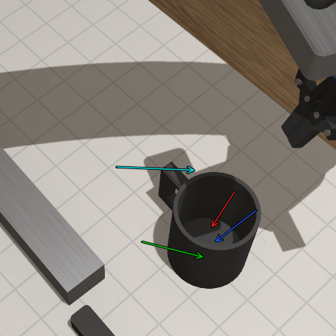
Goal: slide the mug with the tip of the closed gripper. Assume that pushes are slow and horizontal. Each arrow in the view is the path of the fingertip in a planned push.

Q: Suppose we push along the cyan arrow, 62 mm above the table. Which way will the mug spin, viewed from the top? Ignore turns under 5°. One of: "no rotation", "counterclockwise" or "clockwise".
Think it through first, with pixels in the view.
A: The push goes from (116, 167) to (193, 170).
In the view, it goes mostly right.
The center of mass is at (205, 229). Projected to the push's height, it's at (209, 215).
The push's line passes above the center of mass.
Pushing right, above the center of mass, turns it clockwise.
Answer: clockwise
